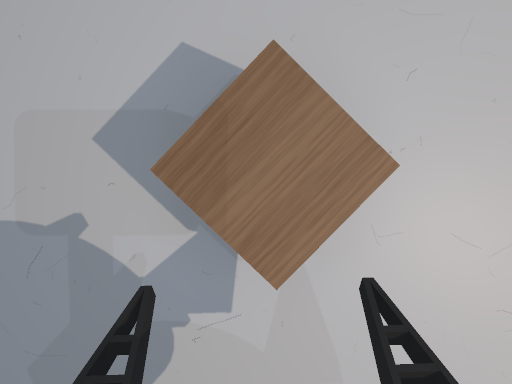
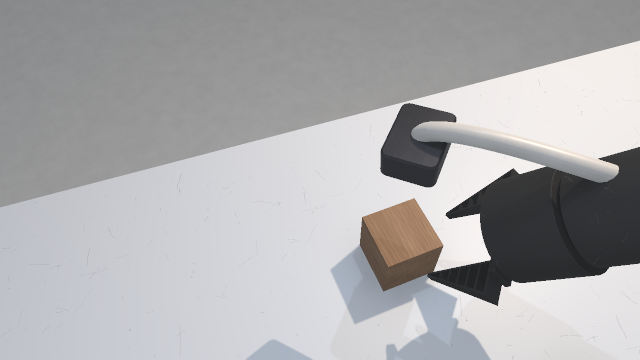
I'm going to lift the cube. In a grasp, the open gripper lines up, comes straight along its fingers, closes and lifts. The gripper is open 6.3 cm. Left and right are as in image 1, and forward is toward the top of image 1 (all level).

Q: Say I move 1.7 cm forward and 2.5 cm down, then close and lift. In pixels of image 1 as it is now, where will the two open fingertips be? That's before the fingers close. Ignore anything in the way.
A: (171, 222) and (342, 216)

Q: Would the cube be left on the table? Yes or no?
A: Yes

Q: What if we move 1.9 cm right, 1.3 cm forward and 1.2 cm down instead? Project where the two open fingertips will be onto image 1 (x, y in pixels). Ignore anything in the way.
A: (219, 240) and (407, 233)

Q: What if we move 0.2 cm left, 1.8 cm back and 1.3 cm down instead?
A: (158, 330) and (342, 324)

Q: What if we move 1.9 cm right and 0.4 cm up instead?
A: (215, 295) and (428, 287)
